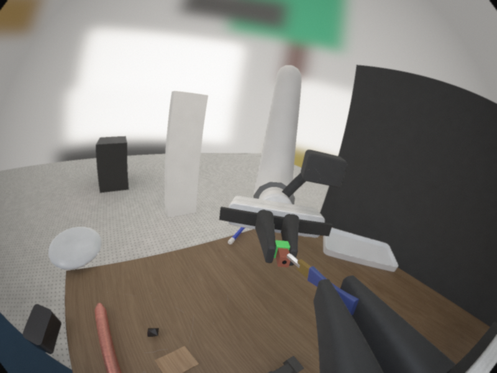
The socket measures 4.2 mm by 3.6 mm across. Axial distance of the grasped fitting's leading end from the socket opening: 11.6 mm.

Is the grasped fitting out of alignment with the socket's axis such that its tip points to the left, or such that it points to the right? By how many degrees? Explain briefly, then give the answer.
Tip at (288, 255)
50 mm back along its center line: (339, 296)
If it were straight, that would be at (306, 312)
The difference has a component of 36.3 px to the right
At about 2.14 px/mm, that's 36.3 / 2.14 = 17.0 mm
Its back end leans asin(17.0 / 50) = 20° that way, so its tip points to the left
Answer: left, 20°
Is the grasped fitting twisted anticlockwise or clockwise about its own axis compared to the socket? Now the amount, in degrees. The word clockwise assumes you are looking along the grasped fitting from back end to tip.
Can't tell exactly from this view: probably between 30° clockwise and 30° anticlockwise. I'd look again from closer, or from another side.
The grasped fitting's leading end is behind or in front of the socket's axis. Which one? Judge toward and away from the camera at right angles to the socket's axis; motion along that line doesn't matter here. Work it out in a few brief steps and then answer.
Tip at (288, 255), socket at (284, 262)
Gap along the axis ≈ 11.6 mm
Pushed straight in, it lands at (286, 247)
Its miss has a component of 14.1 px toward the viewer
Scale that way ≈ 1.08 px/mm
Offset = 14.1 / 1.08 = 13.1 mm
Answer: in front
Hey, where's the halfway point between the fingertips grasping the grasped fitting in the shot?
(333, 288)
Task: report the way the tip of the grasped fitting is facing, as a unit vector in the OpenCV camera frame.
[-0.32, -0.11, 0.94]
